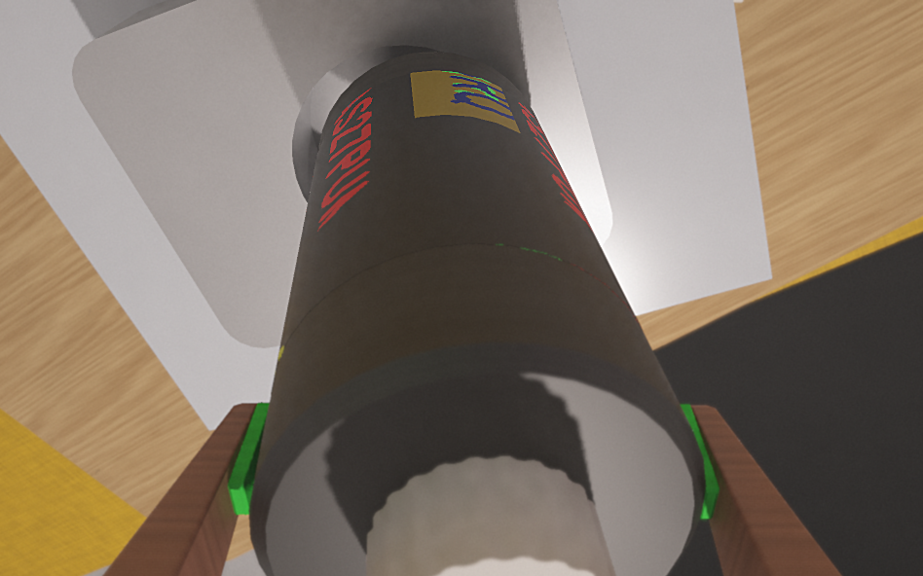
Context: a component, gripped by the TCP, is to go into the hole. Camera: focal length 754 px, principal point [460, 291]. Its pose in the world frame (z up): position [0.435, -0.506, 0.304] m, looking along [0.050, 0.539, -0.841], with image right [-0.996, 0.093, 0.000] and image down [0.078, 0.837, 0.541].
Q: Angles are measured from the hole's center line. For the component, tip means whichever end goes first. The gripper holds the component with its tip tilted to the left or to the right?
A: The tip is tilted to the left.

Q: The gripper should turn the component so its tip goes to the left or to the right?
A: So the tip goes to the right.

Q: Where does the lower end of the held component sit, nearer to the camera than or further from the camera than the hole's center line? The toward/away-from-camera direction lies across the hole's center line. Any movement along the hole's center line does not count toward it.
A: Nearer

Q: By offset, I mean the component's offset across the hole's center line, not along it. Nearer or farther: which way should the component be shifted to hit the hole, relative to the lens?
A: Farther

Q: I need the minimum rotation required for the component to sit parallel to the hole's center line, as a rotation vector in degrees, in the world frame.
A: [0, 5, 0]

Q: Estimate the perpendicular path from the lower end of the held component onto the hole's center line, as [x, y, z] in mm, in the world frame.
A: [6.5, 3.6, 0.0]

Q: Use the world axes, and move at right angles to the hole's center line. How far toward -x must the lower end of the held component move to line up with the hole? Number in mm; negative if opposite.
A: -6

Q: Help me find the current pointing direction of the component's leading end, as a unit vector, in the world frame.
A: [0.09, 0.00, -1.00]

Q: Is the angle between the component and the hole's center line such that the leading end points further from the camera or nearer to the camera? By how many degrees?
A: Further, 1°

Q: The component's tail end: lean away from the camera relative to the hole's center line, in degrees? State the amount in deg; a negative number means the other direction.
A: -1

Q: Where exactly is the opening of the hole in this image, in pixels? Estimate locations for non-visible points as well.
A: [407, 162]

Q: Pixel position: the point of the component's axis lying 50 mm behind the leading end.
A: [447, 279]

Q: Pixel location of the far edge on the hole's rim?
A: [397, 260]

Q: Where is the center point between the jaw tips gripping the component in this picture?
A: [472, 415]

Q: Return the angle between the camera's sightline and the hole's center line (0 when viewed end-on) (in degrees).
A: 23°

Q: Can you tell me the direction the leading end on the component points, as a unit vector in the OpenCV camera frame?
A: [-0.09, -0.54, 0.84]

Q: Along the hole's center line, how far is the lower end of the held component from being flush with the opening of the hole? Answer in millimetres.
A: 10 mm

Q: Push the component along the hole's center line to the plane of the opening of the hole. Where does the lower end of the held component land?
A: [433, 145]

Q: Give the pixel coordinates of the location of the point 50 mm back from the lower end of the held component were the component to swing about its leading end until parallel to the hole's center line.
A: [422, 281]
